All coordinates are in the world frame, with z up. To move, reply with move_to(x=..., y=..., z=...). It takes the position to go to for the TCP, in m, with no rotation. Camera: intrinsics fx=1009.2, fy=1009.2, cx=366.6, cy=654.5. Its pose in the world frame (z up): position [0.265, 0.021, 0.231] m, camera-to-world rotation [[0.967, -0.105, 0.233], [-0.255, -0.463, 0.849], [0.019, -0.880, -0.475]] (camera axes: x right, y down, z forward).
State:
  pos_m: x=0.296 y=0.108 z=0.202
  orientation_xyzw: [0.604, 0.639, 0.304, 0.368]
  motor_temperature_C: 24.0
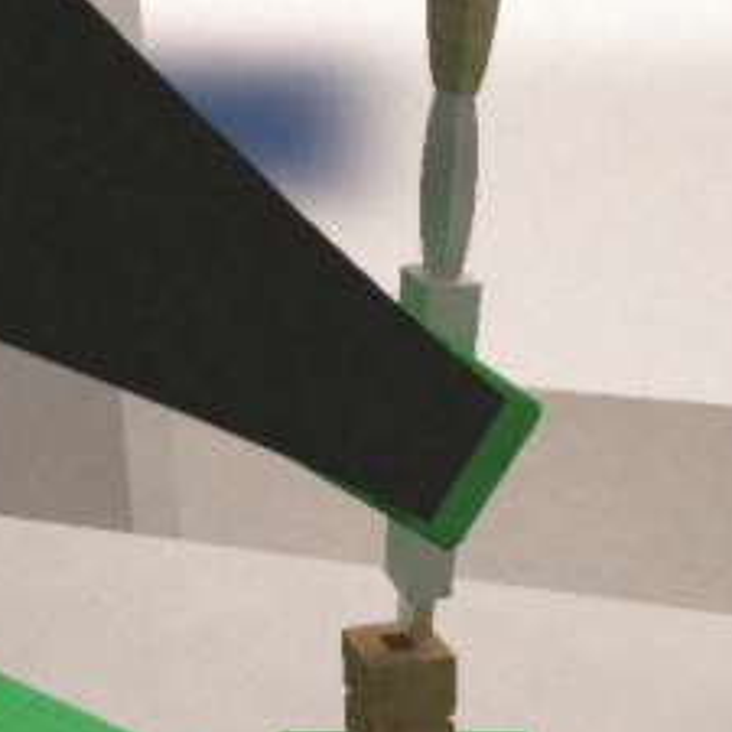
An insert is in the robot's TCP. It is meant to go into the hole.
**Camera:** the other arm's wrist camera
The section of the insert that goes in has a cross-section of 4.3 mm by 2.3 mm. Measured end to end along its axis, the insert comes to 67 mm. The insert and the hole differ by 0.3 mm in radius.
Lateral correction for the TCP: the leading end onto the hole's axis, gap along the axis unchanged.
move_to(x=0.294, y=0.108, z=0.202)
